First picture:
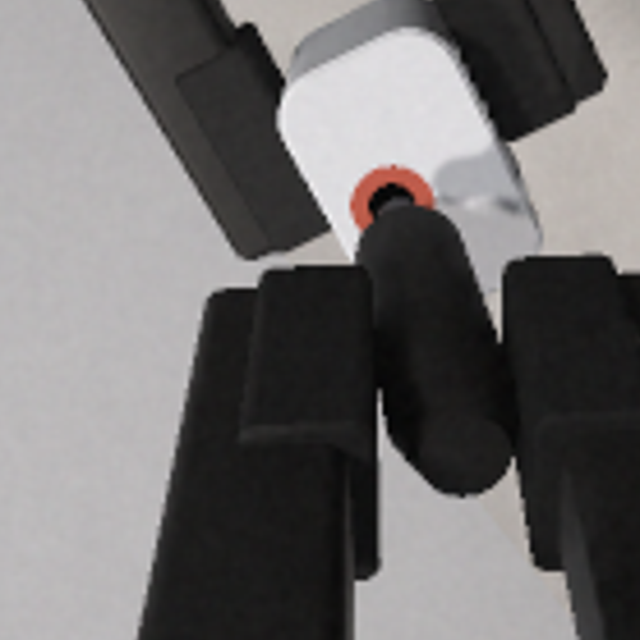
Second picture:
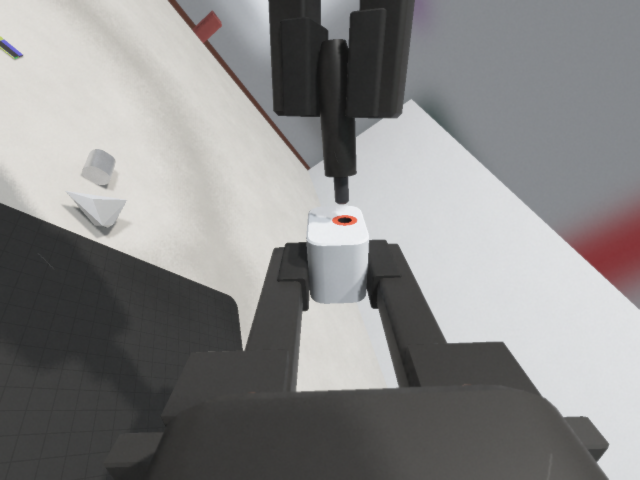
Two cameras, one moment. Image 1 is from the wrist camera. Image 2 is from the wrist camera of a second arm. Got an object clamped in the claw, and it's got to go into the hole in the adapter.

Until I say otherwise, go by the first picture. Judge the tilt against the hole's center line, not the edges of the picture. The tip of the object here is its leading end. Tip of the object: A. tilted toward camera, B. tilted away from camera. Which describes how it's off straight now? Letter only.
A
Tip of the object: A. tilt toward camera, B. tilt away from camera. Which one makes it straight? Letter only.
B
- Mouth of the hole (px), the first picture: (392, 205)
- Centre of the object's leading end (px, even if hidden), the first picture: (399, 217)
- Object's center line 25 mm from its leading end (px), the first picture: (425, 312)
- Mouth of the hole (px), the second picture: (344, 220)
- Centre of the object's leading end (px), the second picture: (342, 203)
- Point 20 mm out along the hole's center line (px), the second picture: (344, 170)
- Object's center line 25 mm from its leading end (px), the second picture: (338, 133)
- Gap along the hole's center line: 7.6 mm
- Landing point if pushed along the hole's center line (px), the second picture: (342, 221)
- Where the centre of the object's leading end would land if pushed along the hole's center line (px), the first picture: (397, 197)
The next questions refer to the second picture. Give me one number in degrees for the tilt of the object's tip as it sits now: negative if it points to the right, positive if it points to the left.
-3°
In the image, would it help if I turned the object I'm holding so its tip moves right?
No
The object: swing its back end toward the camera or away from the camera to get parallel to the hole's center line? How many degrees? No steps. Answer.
Toward, 5 deg
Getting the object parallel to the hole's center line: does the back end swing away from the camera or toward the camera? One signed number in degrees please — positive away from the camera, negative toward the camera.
-5
